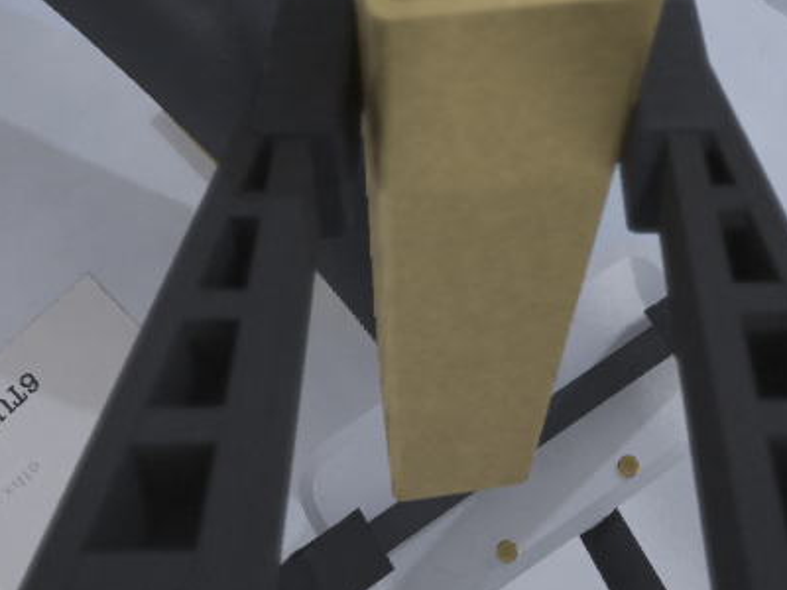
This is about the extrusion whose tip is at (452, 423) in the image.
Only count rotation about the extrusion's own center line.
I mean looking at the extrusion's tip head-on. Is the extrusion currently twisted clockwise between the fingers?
Yes
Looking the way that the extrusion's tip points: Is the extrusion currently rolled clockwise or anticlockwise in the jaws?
Anticlockwise
